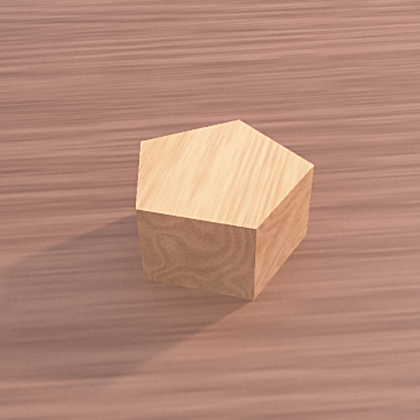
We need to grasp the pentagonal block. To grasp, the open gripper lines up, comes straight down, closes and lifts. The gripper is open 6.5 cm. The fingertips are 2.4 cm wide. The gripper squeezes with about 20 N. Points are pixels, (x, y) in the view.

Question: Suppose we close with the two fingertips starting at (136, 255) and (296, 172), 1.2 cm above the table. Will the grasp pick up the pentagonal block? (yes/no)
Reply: yes
